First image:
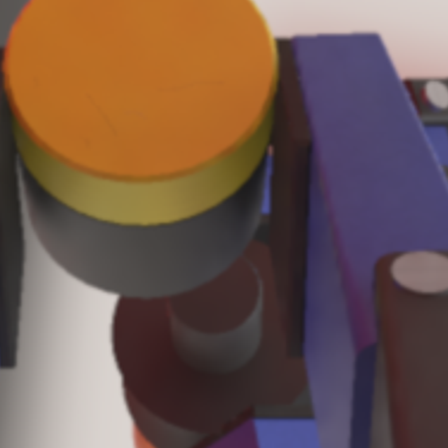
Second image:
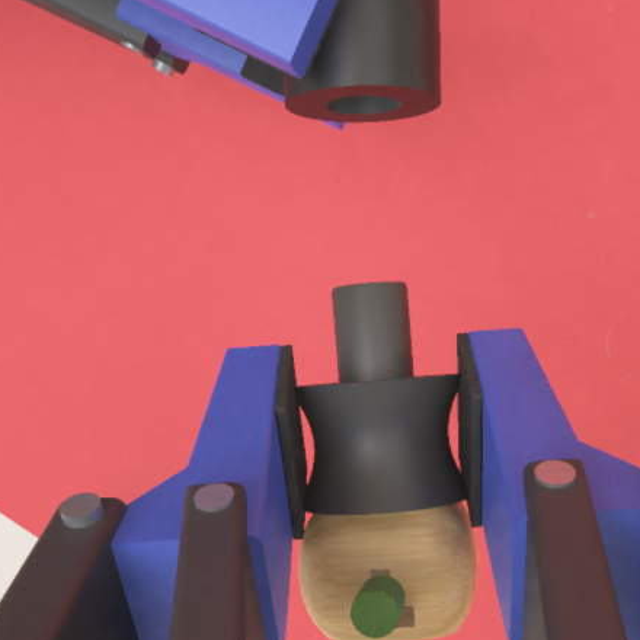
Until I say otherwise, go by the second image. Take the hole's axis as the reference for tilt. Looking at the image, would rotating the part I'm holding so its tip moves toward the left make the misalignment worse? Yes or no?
Yes
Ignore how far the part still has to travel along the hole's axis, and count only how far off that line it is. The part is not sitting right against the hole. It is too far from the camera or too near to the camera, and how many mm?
Too near to the camera, by 8.0 mm.
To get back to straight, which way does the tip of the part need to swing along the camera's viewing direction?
Toward the camera
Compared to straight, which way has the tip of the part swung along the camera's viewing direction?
Away from the camera
